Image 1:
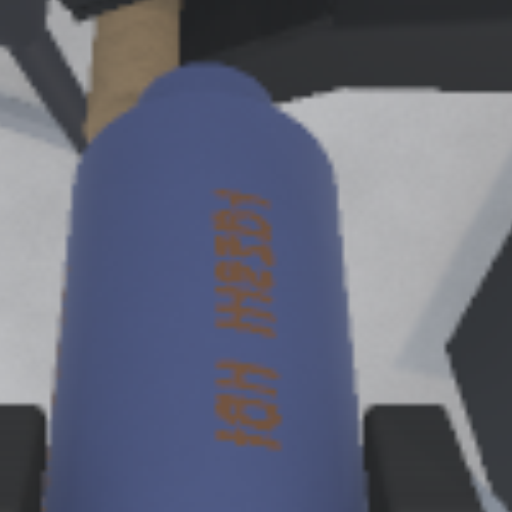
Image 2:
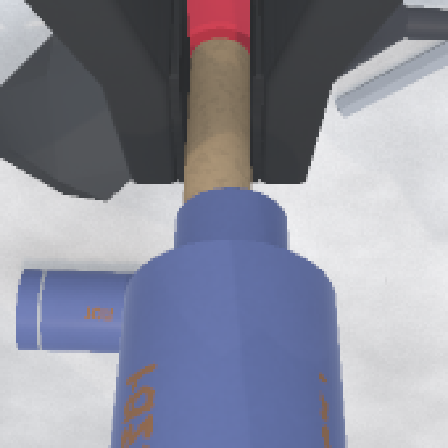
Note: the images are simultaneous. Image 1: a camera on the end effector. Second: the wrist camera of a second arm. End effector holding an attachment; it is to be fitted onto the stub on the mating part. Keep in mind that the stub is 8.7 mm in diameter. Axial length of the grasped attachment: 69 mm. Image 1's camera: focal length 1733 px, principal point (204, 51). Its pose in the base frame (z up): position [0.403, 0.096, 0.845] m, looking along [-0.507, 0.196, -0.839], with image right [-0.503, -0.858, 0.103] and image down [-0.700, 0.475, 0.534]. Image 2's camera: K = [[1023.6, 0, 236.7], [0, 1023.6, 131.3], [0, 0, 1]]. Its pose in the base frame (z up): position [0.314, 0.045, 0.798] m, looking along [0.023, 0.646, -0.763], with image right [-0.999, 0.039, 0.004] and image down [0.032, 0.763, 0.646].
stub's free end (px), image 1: (131, 130)
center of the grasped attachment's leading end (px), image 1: (204, 119)
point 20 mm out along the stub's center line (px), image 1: (123, 275)
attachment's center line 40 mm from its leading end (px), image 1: (204, 446)
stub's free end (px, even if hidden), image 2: (215, 255)
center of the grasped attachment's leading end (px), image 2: (231, 221)
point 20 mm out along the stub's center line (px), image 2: (212, 403)
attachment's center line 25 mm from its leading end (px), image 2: (228, 417)
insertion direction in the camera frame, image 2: [0.01, -0.73, 0.69]
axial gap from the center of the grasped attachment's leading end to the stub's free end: 0.1 mm
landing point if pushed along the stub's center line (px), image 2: (231, 220)
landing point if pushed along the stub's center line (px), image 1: (204, 118)
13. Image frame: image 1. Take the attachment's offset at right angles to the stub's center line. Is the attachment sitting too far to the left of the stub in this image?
No
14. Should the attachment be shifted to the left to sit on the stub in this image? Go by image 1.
Yes
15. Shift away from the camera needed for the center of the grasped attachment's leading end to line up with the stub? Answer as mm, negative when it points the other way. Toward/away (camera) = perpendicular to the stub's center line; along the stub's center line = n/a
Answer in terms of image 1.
1.7
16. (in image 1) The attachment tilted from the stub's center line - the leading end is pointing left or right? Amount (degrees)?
0°
